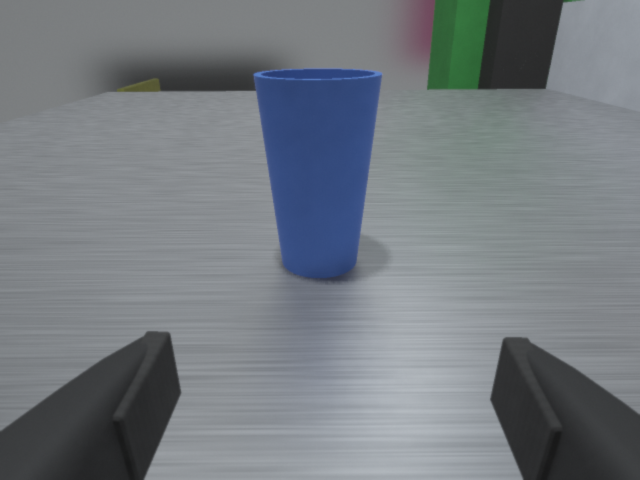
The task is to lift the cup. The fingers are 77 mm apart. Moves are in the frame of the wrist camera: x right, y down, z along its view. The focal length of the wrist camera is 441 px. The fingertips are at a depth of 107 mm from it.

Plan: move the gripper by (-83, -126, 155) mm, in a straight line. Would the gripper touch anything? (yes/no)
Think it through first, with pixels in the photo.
Path of the gripper's tip: (334, 366) to (186, 78)
Height above the table: 52 mm to 100 mm
After 140 mm, a finger hits the cup at (305, 110).
Answer: yes

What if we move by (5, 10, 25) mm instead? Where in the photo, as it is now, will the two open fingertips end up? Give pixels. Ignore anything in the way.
(220, 372) and (479, 377)

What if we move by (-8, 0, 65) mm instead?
(210, 317) and (408, 320)
